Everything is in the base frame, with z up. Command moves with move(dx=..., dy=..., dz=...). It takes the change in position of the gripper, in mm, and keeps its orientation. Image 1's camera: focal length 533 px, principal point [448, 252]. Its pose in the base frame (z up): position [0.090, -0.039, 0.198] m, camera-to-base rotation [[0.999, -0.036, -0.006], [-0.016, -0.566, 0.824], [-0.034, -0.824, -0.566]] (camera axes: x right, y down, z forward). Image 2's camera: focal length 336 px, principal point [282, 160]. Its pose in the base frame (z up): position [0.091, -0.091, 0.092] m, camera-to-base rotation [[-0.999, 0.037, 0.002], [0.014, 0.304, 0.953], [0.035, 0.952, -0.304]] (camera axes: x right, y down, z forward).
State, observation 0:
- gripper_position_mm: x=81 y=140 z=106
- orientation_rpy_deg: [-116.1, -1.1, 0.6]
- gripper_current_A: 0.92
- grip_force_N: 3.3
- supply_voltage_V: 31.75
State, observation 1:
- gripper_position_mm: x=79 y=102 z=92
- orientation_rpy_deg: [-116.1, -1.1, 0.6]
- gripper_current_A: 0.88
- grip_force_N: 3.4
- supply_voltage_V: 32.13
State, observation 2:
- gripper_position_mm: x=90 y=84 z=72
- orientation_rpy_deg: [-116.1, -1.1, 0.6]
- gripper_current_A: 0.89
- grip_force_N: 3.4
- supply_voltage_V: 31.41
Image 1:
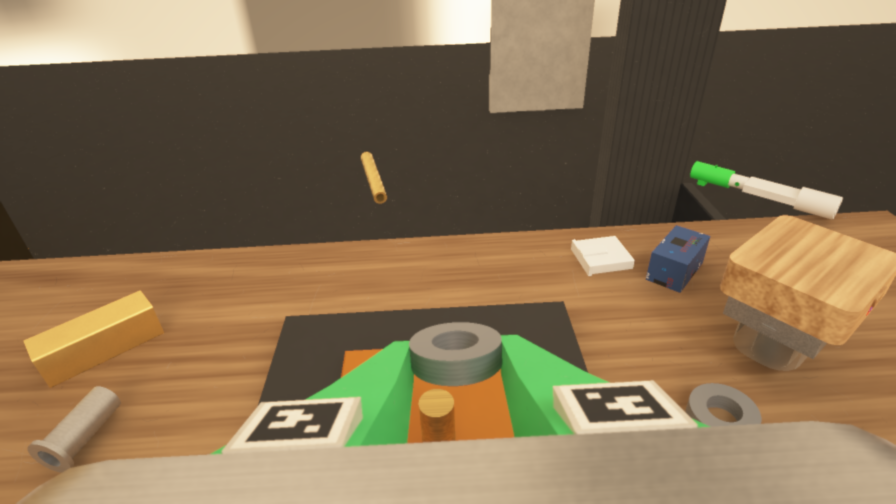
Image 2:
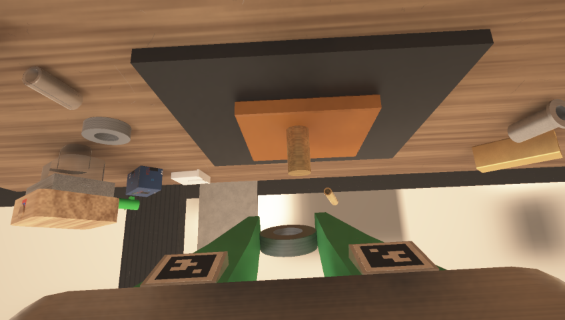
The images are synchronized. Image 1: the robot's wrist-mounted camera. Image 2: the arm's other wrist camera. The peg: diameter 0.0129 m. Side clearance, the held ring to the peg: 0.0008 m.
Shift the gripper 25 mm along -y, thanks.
move(dx=0, dy=-25, dz=0)
